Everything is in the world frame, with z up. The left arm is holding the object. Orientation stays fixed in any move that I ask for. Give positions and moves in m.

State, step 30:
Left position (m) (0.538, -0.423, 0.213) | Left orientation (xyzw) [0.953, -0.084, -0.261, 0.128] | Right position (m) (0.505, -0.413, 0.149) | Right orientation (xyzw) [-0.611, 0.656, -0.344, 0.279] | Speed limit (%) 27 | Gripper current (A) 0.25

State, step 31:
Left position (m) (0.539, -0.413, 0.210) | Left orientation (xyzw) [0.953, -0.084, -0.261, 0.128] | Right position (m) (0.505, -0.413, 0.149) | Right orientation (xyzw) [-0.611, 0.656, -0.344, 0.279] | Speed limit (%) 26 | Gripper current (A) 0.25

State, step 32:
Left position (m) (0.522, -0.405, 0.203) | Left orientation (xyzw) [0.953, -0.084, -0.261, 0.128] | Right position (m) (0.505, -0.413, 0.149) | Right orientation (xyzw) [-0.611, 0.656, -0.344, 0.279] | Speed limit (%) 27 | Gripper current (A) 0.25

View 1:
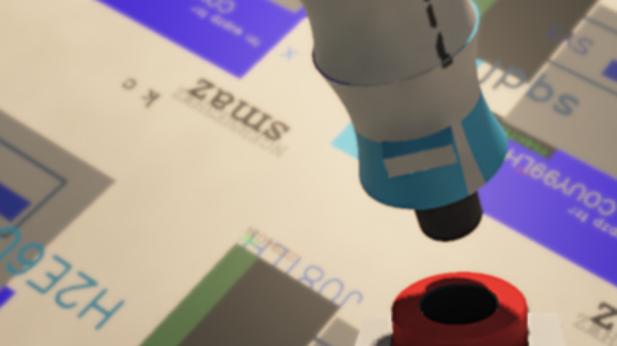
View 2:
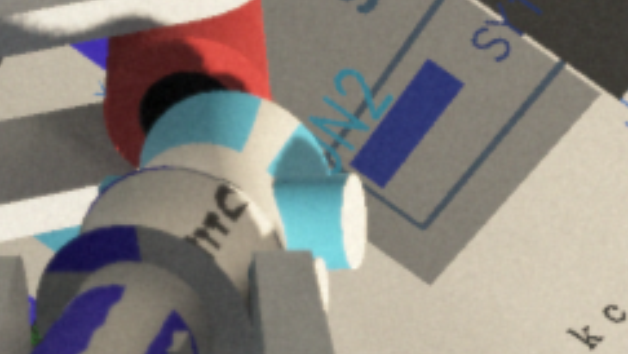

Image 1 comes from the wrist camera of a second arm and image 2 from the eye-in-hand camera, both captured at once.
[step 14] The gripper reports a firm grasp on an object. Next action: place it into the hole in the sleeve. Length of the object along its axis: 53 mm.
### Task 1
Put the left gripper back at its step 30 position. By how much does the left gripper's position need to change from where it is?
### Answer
(0.016, -0.018, 0.010)

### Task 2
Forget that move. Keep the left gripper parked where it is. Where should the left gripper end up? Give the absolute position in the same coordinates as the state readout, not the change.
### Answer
(0.522, -0.405, 0.203)

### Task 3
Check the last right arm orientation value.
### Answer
[-0.611, 0.656, -0.344, 0.279]
